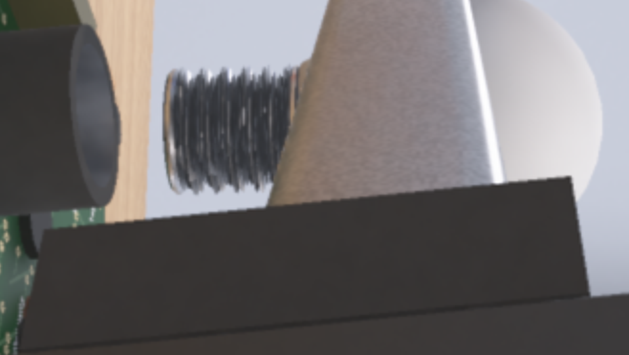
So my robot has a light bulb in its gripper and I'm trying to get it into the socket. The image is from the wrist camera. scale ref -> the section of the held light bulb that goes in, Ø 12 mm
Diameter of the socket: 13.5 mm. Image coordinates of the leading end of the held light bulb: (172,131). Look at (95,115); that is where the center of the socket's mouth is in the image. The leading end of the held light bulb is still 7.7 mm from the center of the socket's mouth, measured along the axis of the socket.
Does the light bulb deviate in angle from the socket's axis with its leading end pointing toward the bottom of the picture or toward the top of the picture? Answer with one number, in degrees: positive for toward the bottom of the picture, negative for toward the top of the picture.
-4
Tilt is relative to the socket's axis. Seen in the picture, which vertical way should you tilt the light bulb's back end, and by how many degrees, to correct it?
Up, 4°
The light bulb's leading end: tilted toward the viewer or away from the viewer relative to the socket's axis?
toward
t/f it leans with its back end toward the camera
false
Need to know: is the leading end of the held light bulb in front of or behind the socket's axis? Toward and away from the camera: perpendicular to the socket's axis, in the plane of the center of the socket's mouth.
in front
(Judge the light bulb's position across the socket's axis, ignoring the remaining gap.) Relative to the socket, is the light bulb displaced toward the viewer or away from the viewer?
Toward the viewer
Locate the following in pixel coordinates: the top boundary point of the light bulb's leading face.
(170,68)
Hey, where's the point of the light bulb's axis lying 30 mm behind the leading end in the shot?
(500,122)
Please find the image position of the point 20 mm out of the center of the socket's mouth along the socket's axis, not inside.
(308,95)
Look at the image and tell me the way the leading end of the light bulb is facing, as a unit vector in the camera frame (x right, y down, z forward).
[-1.00, 0.03, -0.01]
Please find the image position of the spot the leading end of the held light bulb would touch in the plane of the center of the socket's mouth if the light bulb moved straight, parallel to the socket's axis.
(89,139)
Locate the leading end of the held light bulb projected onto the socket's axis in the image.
(176,107)
